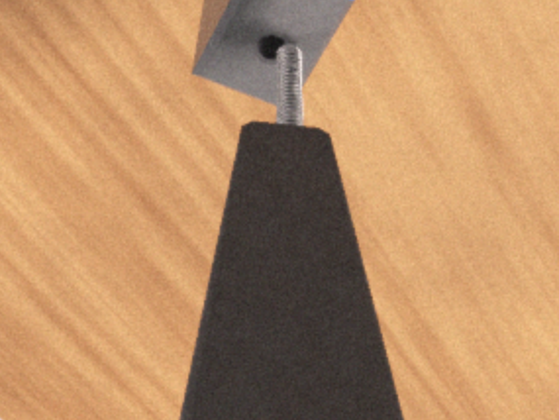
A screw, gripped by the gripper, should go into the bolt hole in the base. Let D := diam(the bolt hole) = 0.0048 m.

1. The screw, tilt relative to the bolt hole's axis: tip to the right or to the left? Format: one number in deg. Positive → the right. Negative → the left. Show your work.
Tip at (289, 53)
10 mm back along its center line: (289, 92)
If it were straight, that would be at (289, 92)
The difference has a component of 0.0 px to the left
At about 6.63 px/mm, that's 0.0 / 6.63 = 0.0 mm
Its back end leans asin(0.0 / 10) = 0° that way
So: 0
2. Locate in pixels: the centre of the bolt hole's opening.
(272, 49)
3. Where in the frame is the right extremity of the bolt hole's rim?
(286, 49)
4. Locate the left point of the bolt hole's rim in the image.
(257, 49)
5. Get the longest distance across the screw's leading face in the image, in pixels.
24
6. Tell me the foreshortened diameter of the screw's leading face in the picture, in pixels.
20
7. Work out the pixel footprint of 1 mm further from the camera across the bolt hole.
5.1
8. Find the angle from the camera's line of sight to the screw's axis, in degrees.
36
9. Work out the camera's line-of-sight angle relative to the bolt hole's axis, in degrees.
35
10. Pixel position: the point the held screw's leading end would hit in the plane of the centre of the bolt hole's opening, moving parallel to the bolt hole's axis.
(289, 46)
